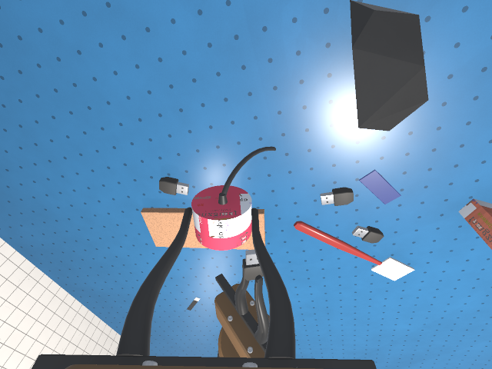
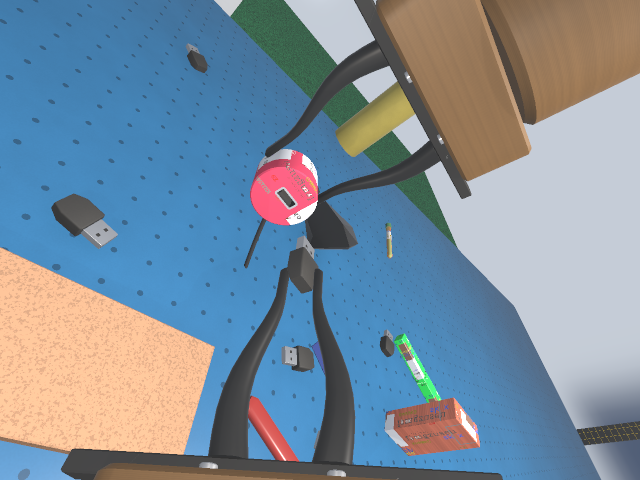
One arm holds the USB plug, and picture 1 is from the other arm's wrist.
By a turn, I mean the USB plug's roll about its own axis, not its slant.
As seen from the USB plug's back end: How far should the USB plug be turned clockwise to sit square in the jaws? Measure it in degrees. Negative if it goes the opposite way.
26.3

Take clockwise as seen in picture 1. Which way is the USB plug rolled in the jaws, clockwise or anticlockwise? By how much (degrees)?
Clockwise, 26.3°

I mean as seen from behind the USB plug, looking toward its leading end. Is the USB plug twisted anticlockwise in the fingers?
Yes

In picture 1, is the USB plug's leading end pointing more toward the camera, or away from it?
Toward

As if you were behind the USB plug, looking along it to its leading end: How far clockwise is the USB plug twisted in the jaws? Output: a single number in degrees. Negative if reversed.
-26.3
